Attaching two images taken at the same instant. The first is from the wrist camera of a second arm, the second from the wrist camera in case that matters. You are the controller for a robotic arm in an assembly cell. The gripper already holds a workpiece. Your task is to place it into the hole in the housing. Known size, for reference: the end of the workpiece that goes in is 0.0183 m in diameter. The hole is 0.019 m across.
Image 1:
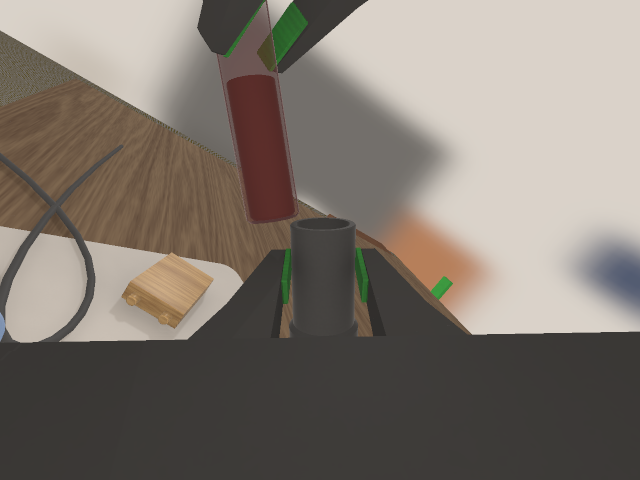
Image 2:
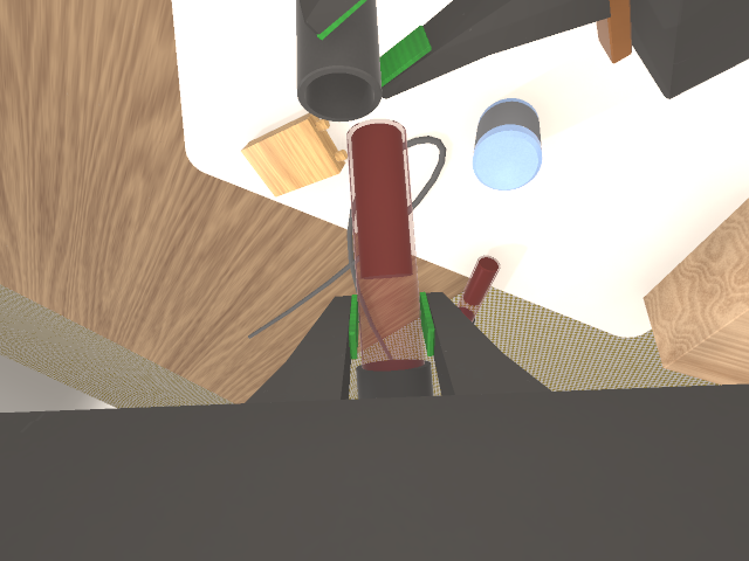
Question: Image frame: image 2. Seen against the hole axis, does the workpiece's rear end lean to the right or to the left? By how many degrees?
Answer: 1° right

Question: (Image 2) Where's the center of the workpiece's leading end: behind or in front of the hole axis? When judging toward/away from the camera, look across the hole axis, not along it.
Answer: Behind

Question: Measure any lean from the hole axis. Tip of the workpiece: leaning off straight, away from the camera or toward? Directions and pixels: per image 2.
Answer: Toward

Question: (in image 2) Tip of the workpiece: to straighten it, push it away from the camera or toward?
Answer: Away

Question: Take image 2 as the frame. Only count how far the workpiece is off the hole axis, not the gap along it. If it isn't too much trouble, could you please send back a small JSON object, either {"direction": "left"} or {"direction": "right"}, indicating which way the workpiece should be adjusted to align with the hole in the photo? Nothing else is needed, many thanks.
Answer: {"direction": "left"}

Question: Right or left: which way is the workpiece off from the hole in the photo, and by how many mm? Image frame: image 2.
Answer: Right, 10 mm

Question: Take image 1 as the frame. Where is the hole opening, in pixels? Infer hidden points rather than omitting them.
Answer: [322, 223]

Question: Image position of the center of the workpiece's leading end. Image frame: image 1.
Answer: [273, 219]

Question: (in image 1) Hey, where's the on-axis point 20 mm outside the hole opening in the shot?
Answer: [322, 165]

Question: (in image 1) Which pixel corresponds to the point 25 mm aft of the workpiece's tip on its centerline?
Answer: [261, 145]

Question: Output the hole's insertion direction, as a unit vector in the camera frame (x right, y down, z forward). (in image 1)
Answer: [0.01, 0.97, 0.24]

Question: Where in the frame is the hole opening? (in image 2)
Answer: [339, 97]

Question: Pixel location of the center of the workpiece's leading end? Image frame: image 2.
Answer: [376, 131]

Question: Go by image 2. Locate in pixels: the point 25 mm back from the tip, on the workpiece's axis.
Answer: [381, 211]

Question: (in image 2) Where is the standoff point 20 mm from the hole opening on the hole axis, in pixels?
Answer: [342, 164]

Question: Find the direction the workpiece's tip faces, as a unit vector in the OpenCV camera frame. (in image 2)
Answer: [-0.07, -0.99, 0.07]

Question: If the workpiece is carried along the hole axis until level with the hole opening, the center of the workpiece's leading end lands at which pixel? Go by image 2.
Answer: [375, 125]

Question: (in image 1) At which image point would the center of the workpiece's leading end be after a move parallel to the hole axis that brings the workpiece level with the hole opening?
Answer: [273, 224]
